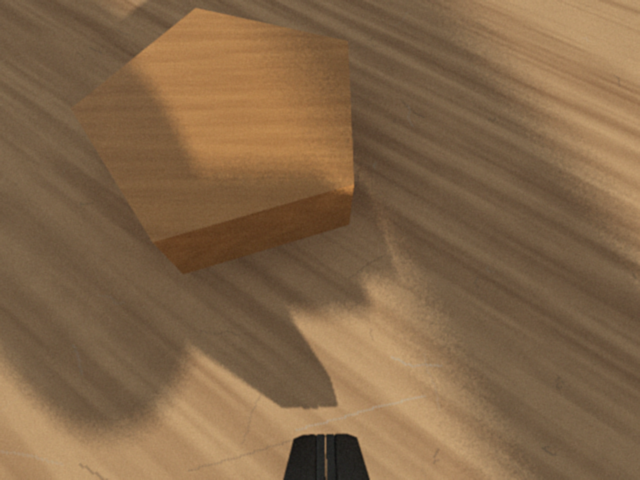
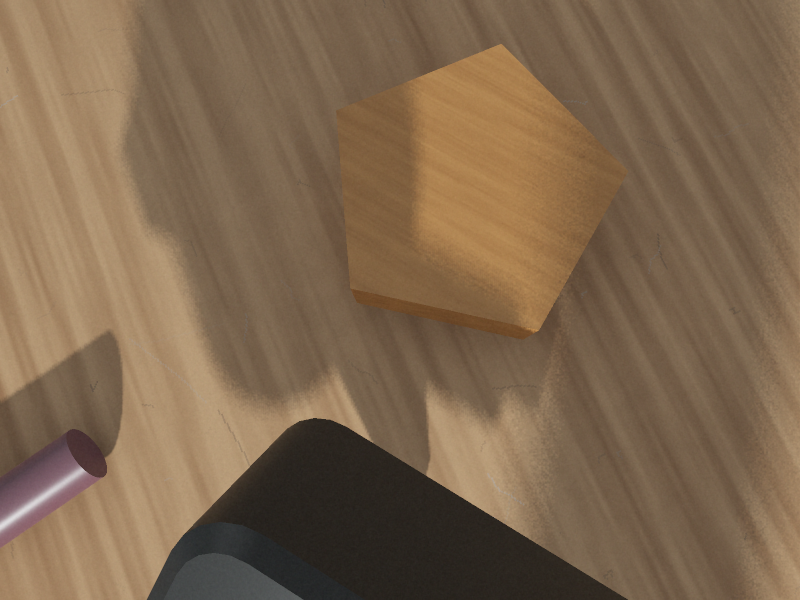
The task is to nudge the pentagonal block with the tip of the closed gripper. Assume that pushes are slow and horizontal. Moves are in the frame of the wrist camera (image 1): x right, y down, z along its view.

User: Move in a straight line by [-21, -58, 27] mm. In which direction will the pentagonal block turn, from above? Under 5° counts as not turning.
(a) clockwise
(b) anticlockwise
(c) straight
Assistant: c
